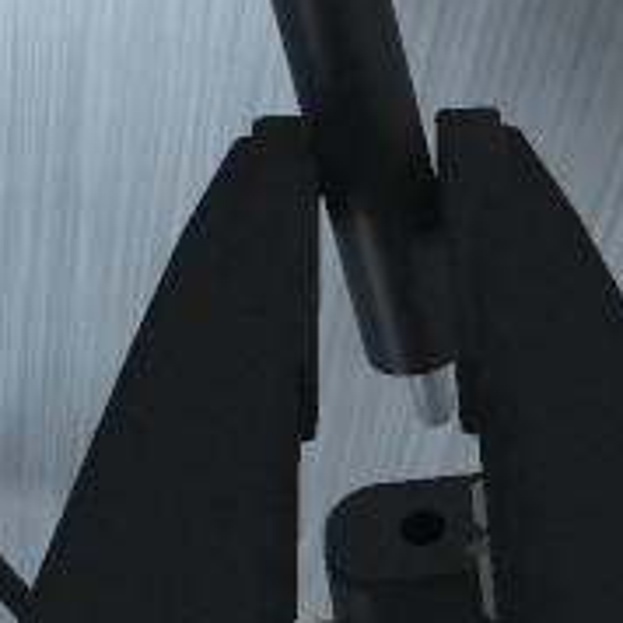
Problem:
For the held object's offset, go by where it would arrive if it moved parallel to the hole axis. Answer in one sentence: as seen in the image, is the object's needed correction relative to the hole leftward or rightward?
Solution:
Its needed correction is leftward.
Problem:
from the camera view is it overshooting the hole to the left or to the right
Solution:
to the right
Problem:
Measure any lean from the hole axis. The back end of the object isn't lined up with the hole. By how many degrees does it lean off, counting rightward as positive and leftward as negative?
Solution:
-6°
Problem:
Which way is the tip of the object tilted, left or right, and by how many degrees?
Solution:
Right, 6 degrees
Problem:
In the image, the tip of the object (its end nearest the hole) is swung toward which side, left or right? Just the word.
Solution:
right
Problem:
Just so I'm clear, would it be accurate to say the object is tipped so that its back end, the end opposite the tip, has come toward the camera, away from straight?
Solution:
No
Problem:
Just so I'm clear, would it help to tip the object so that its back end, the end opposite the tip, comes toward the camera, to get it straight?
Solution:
Yes
